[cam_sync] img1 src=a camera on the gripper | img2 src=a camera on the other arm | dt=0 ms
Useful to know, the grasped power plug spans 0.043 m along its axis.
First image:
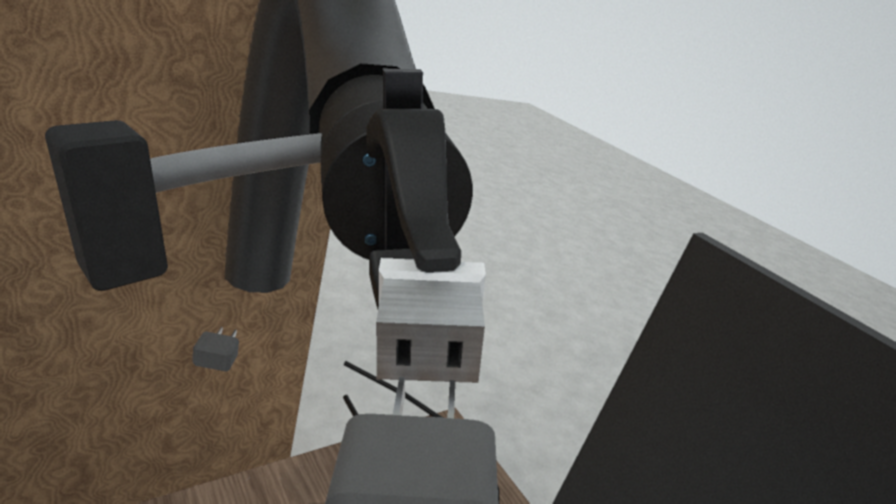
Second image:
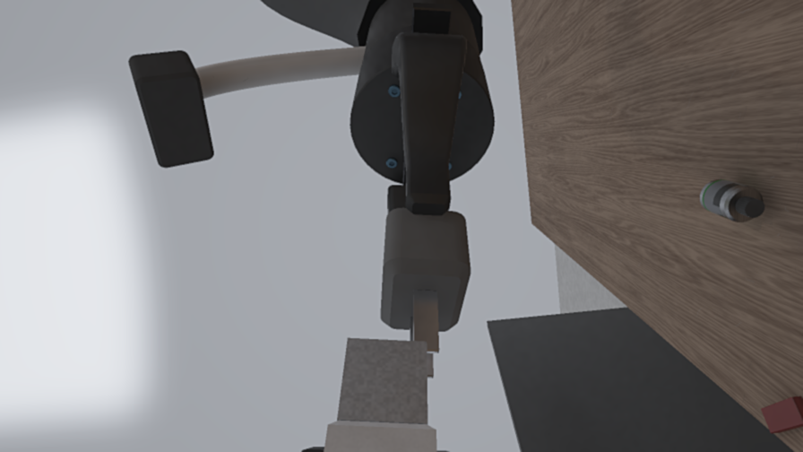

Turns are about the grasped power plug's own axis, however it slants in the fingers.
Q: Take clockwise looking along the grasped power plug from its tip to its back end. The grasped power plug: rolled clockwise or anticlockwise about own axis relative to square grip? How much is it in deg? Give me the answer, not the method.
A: Clockwise, 1.0°
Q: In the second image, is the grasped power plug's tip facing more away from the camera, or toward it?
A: Toward
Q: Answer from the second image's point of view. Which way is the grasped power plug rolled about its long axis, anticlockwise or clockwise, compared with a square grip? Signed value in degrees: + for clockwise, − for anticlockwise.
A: 1.0
